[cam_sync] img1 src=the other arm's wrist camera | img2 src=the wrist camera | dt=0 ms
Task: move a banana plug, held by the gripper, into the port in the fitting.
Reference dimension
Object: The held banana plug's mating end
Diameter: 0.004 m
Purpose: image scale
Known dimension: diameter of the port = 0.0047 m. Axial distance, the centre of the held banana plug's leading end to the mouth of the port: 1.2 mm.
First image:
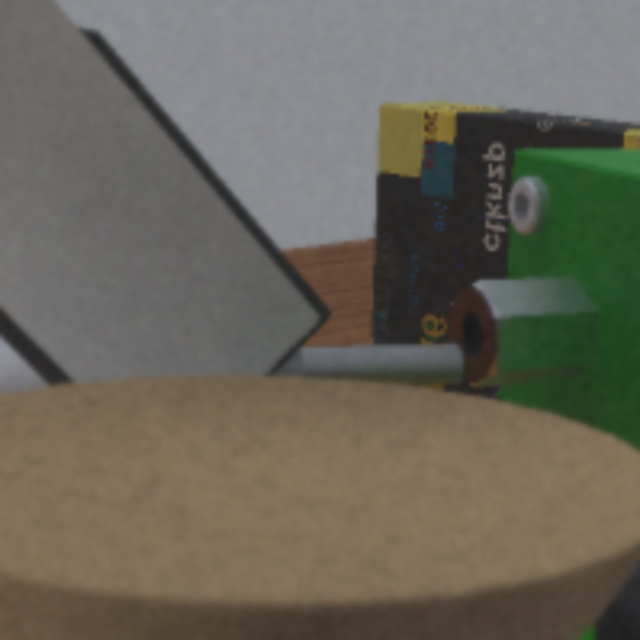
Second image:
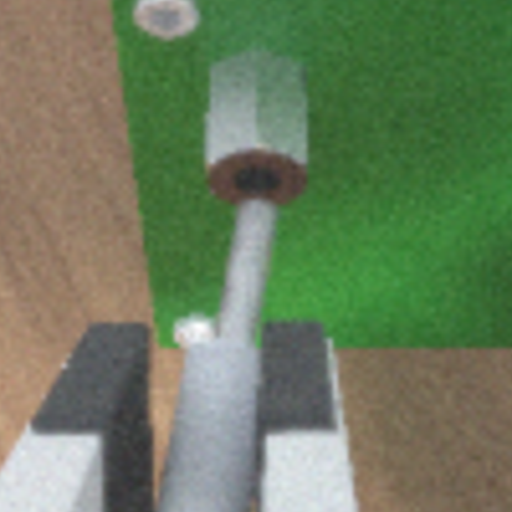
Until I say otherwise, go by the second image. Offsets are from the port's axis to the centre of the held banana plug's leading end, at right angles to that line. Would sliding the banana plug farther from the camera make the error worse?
Yes
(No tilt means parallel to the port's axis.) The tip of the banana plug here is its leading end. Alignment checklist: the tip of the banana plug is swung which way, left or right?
right
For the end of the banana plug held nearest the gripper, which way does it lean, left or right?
left
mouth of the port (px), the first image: (472, 334)
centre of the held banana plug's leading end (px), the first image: (461, 364)
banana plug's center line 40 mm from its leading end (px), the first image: (61, 373)
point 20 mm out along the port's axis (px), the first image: (292, 344)
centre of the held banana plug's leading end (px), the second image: (259, 207)
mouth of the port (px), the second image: (257, 179)
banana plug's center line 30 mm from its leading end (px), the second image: (209, 477)
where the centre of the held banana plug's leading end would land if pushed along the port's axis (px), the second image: (259, 197)
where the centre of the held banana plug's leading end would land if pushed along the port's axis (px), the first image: (471, 363)
